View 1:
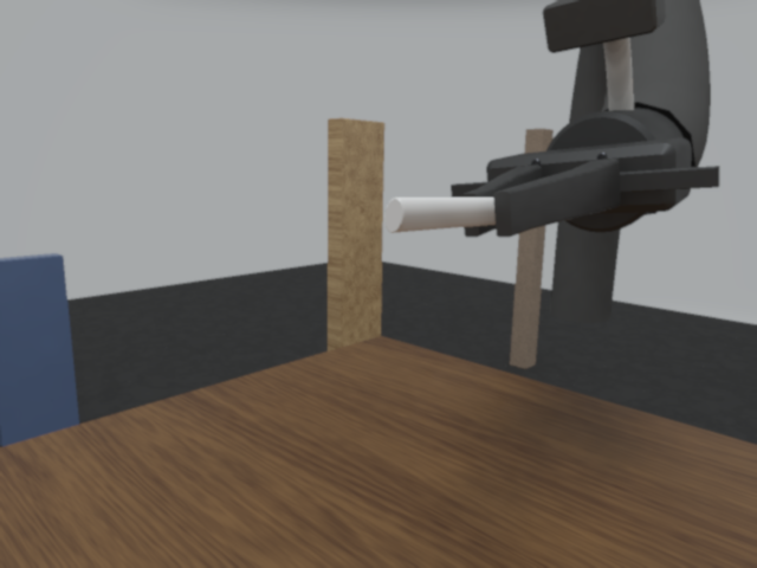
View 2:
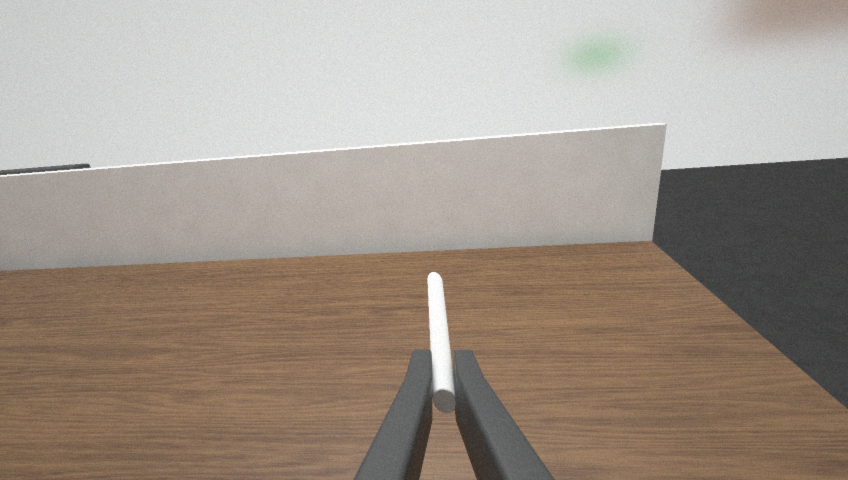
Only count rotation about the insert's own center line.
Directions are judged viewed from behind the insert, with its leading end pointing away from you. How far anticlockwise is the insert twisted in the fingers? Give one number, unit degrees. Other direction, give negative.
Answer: 16
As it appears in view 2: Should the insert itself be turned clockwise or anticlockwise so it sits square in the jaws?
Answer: clockwise
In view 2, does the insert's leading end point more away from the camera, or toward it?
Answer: away
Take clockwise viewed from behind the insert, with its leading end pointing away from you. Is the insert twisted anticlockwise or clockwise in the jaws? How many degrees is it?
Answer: anticlockwise, 16°
